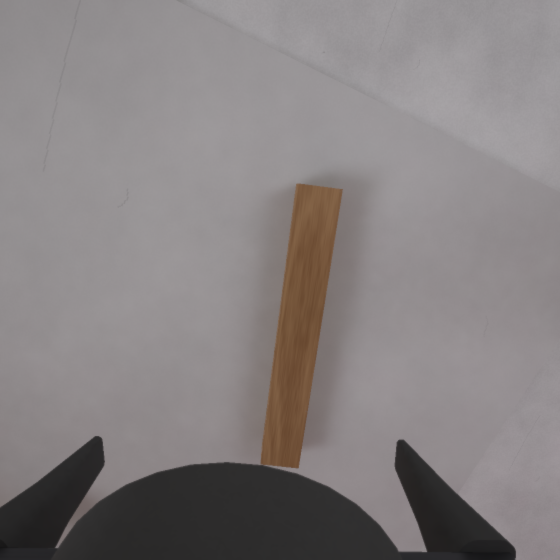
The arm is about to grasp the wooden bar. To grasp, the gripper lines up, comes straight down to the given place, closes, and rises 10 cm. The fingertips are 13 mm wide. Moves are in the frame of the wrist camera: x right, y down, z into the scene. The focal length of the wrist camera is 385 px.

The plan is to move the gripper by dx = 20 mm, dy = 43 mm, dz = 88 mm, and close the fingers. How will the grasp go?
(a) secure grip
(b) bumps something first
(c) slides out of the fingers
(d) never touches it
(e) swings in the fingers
a
